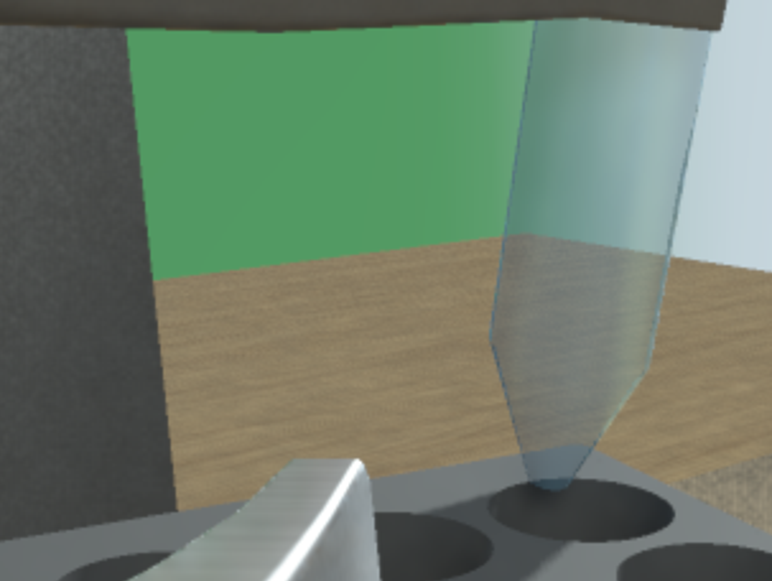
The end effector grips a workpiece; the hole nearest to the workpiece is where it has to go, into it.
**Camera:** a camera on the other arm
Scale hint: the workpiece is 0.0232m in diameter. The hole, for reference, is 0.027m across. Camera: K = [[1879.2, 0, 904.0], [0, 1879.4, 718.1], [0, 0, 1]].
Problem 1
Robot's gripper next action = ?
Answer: Tilt the workpiece's back end 8° left and 3° away from the camera, pivoting on its tip. Move the workpiece 5 mm right and 9 mm toward the camera. Then guide it straight in.
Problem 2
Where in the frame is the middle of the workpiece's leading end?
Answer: (547, 482)
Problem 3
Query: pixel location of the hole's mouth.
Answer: (581, 508)
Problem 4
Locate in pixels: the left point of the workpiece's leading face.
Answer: (528, 478)
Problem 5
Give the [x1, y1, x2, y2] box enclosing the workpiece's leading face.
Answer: [528, 473, 567, 490]
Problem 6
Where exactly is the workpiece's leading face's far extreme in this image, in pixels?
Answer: (548, 474)
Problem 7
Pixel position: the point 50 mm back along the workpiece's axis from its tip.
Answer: (603, 149)
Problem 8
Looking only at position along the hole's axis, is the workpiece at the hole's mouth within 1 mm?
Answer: Yes
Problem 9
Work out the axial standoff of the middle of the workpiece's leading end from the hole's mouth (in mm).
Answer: 1 mm
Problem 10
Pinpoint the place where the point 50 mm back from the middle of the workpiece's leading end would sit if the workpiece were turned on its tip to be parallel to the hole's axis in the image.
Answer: (554, 137)
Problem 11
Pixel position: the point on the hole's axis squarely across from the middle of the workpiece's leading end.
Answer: (582, 505)
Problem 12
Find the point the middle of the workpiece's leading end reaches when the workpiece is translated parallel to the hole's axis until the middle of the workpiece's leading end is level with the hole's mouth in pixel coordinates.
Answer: (547, 485)
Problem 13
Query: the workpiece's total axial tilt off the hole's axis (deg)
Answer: 8°
